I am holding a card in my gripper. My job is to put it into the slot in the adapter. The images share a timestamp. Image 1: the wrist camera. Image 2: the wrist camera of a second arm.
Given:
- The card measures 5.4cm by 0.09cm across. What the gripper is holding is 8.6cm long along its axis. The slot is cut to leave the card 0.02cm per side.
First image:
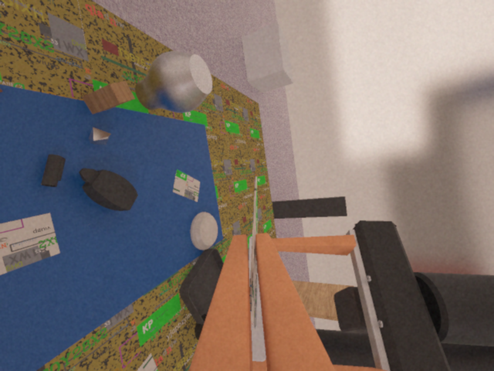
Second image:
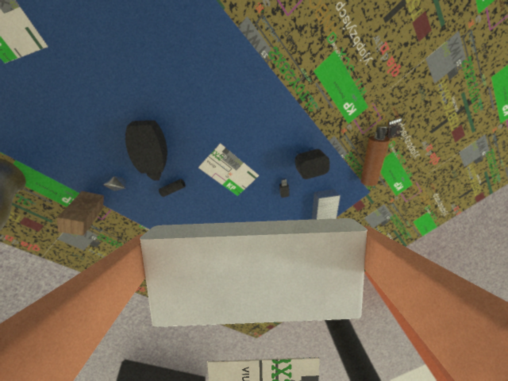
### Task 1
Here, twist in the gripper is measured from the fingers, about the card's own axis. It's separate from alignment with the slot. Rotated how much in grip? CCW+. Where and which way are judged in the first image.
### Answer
-6°
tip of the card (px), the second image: (263, 359)
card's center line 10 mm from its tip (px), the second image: (263, 376)
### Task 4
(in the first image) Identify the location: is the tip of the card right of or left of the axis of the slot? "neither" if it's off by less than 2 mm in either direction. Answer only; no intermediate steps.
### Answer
neither
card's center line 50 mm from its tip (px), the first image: (254, 261)
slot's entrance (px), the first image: (256, 287)
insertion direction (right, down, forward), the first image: [0.04, 0.60, 0.80]
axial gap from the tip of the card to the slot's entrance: 27.2 mm
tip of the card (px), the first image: (255, 284)
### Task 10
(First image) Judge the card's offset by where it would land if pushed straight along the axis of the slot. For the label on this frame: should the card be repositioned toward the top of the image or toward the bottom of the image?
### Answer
Top
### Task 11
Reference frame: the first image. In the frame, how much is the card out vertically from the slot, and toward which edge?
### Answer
3.8 mm, toward the bottom edge
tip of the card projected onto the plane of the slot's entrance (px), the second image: (261, 310)
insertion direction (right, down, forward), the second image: [-0.03, -0.98, -0.19]
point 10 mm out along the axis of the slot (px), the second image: (254, 328)
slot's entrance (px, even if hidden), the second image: (253, 310)
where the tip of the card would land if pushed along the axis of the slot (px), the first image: (256, 292)
